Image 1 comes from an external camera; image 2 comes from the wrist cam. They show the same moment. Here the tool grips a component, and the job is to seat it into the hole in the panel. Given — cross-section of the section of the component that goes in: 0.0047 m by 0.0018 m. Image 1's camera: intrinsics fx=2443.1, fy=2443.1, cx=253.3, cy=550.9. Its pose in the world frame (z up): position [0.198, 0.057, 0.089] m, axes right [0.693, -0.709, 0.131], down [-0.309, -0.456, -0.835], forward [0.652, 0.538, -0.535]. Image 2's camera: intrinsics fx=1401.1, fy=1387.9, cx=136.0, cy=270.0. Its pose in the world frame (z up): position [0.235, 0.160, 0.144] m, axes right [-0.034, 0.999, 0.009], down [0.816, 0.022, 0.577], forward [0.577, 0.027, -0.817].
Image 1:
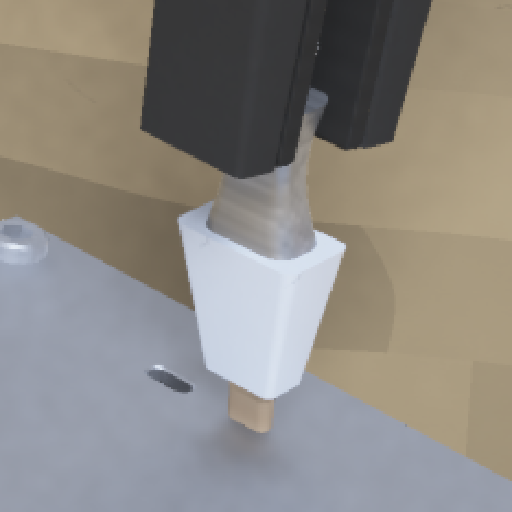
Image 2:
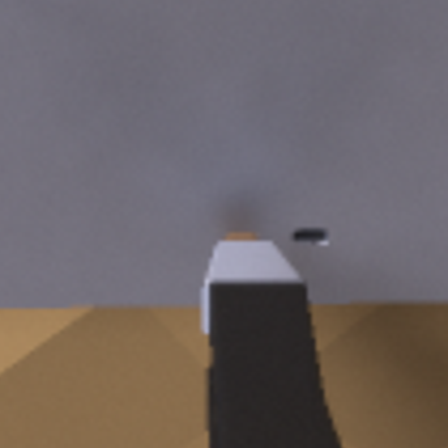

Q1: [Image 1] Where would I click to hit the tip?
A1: (249, 421)
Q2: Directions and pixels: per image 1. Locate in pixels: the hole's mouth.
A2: (170, 379)
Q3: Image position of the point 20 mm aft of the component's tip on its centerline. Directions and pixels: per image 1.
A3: (261, 221)
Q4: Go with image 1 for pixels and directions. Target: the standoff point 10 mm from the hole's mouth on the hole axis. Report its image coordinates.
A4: (182, 280)
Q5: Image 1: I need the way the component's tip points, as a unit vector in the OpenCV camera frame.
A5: [-0.05, 0.81, 0.59]
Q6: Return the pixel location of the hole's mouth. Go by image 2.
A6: (311, 236)
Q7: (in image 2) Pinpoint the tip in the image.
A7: (241, 238)
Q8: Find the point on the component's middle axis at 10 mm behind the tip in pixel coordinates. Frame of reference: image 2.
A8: (247, 274)
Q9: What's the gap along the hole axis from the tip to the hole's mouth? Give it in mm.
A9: 0.3 mm
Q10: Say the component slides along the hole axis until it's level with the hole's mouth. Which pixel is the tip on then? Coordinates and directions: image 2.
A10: (240, 237)
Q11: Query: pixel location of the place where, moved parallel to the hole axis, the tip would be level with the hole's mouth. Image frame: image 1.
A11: (249, 423)
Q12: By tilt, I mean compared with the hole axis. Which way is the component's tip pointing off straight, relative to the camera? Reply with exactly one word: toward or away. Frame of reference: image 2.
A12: away
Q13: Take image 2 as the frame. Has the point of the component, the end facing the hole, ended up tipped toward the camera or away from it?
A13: Away from it
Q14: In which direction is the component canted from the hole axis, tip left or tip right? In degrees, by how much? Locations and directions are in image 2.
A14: left, 2 degrees
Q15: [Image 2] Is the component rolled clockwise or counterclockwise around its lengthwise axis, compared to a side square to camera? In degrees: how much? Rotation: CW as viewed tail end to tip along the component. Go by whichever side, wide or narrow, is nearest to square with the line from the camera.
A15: Hard to tell from this view: probably between 15 degrees clockwise and 21 degrees counterclockwise. I'd look again from closer, or from another side.
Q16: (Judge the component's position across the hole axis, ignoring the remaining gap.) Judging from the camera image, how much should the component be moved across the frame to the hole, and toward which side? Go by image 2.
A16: 9.6 mm toward the right
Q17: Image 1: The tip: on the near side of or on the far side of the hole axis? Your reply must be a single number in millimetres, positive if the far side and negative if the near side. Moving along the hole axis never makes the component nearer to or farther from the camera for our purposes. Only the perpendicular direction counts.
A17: -6.1
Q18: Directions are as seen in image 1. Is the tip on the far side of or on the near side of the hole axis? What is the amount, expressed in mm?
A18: near side, 6.1 mm
